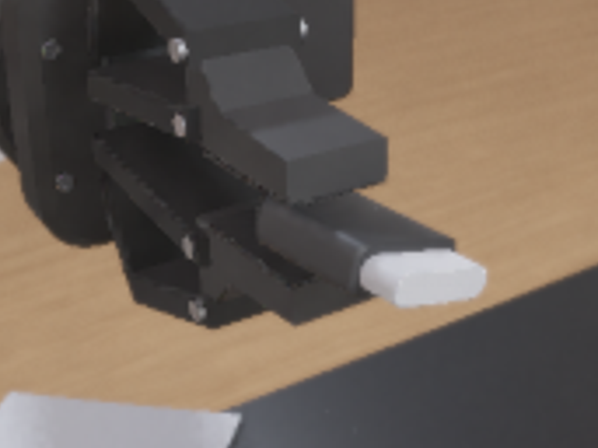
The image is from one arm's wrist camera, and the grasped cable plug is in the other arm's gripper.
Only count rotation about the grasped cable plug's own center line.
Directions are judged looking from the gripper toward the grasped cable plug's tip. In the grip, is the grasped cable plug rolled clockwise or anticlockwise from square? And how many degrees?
15 deg anticlockwise
